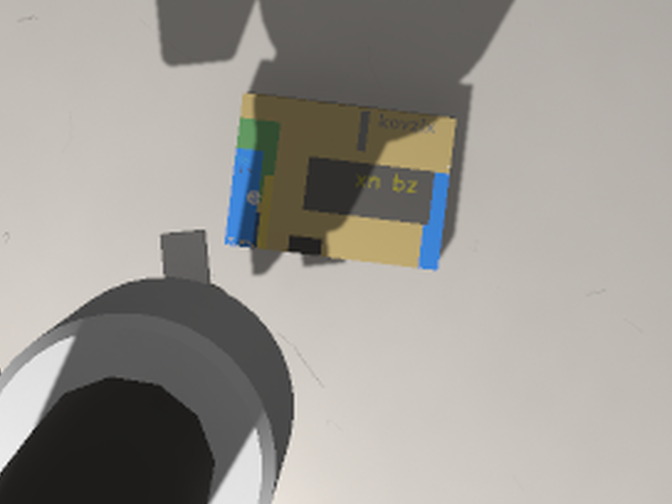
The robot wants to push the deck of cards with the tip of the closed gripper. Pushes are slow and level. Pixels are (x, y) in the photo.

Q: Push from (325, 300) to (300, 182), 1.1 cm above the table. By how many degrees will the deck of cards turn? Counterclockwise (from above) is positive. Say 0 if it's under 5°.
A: -30
